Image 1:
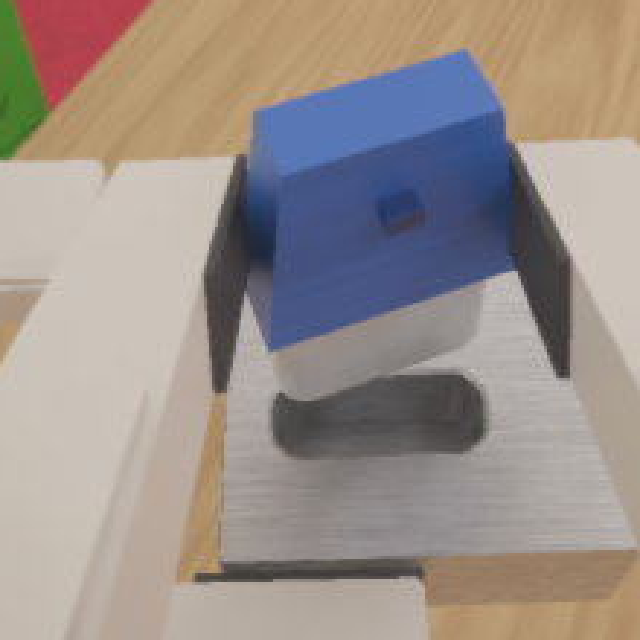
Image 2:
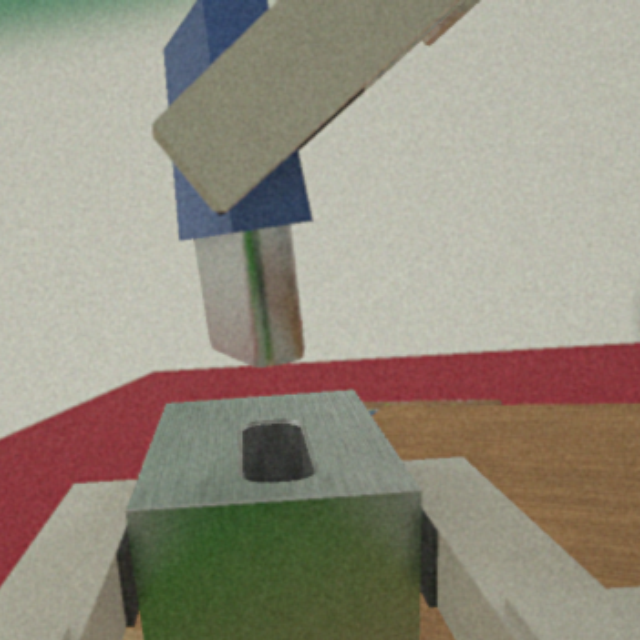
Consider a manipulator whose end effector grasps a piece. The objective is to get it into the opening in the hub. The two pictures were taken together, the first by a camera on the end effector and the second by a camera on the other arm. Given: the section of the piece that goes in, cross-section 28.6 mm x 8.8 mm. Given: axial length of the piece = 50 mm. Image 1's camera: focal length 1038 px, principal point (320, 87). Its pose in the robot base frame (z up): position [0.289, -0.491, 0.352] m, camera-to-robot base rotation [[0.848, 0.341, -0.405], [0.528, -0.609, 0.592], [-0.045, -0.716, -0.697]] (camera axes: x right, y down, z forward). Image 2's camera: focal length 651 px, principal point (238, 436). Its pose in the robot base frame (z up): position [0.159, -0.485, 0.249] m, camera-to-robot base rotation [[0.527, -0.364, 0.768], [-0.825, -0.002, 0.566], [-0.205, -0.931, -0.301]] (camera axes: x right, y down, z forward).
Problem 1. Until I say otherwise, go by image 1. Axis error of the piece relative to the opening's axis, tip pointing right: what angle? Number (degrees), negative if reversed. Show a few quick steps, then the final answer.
Tip at (376, 347)
30 mm back along its center line: (377, 220)
If it were straight, that would be at (373, 235)
The difference has a component of 4.9 px right
At about 8.79 px/mm, that's 4.9 / 8.79 = 0.6 mm
Its rear end leans asin(0.6 / 30) = 1° that way, so its tip points left
Answer: -1
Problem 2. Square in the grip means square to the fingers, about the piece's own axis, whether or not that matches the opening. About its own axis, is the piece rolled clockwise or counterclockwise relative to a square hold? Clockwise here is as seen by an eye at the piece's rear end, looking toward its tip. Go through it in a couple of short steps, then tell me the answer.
Across its tip, its midline runs from (281, 379) to (467, 315)
Square in the fingers, that would run from (276, 350) to (476, 344)
So it's rolled about 19° counterclockwise
Answer: counterclockwise
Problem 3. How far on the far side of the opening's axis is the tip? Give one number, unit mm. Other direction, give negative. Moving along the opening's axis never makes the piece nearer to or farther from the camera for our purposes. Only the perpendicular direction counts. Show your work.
Image 1: tip at (376, 347), opening at (377, 412)
Image 2: tip at (254, 352), opening at (274, 446)
Let g be the gap along the axis, d the offset away from image 1's camera, and s the offset to the right in image 1
s ≈ 0.1 mm
In image 1 it looks 8.4 mm out along the axis: 0.35 g + 0.94 d = 8.4
In image 2 it looks 16.2 mm out along the axis: 0.94 g + 0.34 s = 16.2
Solving: g = 17.2 mm, d = 2.5 mm
Answer: +2.5
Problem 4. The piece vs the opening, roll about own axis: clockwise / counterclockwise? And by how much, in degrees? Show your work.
Across its tip, its midline runs from (281, 379) to (467, 315)
Matched to the opening, that would run from (276, 350) to (476, 344)
So it's rolled about 19° counterclockwise
Answer: counterclockwise, 19°
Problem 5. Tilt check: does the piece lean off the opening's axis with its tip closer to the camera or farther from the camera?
closer
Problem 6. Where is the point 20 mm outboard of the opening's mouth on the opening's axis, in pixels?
(376, 356)
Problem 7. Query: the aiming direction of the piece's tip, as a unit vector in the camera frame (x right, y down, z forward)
[0.04, 0.67, 0.74]
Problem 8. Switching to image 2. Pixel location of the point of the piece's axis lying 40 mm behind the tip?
(218, 93)
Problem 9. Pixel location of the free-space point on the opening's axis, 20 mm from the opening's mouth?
(267, 335)
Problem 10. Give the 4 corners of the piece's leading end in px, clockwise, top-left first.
(208, 347), (250, 339), (309, 358), (258, 369)
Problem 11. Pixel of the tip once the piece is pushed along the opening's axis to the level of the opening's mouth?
(260, 447)
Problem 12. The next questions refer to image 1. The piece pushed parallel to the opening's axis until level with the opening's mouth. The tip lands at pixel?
(377, 395)
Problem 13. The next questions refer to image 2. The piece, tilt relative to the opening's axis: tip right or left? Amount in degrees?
right, 4°
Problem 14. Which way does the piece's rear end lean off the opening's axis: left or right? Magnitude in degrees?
left, 4°
